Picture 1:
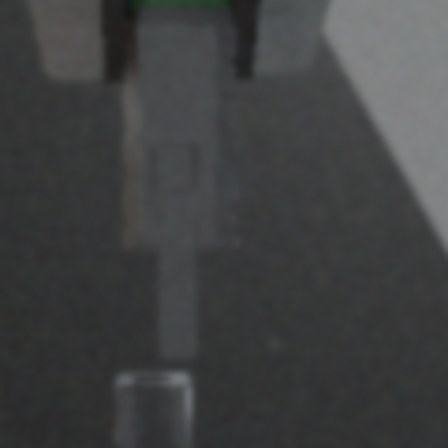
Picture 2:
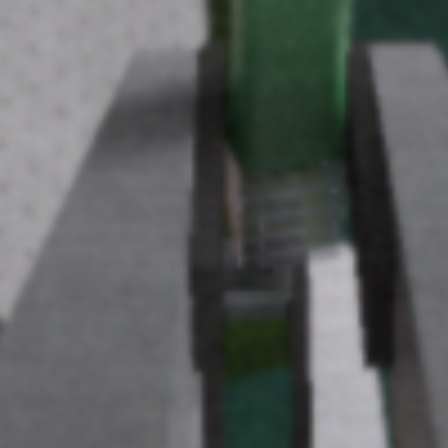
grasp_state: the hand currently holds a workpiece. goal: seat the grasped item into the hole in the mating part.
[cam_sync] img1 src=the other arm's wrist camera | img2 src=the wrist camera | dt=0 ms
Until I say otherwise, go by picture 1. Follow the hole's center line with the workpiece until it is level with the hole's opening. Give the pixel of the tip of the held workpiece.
(178, 378)
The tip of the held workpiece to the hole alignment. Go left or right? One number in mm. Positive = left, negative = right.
+3
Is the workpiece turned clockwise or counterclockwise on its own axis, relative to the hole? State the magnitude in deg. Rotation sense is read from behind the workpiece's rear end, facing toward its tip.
Unclear from this view: probably between 6° counterclockwise and 35° counterclockwise. A closer look or another angle would help.
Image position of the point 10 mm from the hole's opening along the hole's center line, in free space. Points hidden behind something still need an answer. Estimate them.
(151, 283)
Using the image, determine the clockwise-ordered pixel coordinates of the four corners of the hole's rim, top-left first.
(132, 377), (171, 376), (172, 381), (132, 382)
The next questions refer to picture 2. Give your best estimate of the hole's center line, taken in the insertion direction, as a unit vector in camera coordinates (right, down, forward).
[0.06, 0.27, 0.96]
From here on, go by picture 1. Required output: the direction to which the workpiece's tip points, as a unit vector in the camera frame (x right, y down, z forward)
[0.01, 0.99, 0.15]
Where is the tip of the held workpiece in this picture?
(177, 357)
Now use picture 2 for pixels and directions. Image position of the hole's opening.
(254, 263)
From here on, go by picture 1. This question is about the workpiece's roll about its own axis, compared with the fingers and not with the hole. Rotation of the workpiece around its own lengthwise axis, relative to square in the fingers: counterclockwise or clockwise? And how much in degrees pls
Can't tell exactly from this view: somewhere between 9° clockwise and 20° counterclockwise. I'd look again from closer, or from another side.
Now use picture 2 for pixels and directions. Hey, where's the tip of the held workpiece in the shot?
(279, 258)
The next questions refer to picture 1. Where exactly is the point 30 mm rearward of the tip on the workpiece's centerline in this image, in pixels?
(178, 58)
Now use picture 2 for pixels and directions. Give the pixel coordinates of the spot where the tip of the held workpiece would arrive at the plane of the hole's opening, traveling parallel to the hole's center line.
(279, 262)
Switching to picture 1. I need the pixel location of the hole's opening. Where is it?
(152, 379)
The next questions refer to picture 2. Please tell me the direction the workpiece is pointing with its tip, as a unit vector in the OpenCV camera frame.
[0.04, 0.44, 0.90]
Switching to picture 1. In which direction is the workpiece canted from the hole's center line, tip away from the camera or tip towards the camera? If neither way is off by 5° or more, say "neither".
Towards
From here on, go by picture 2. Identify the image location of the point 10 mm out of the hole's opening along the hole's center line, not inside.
(253, 246)
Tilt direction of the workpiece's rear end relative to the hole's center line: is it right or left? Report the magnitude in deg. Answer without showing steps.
Right, 1°
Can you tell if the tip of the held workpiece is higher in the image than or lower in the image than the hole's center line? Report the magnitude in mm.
0 mm
